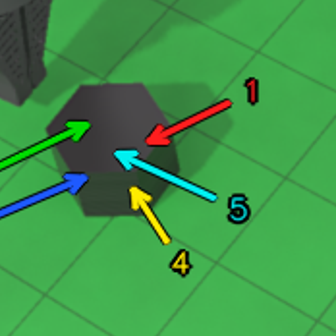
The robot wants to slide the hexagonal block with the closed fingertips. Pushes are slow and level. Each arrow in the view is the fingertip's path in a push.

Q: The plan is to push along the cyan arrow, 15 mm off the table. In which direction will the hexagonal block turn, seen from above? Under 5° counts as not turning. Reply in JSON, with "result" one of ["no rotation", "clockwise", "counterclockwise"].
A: {"result": "no rotation"}

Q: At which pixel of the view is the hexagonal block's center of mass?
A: (113, 150)

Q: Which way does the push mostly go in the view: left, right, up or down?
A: left

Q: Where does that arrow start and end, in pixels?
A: From (213, 198) to (118, 153)
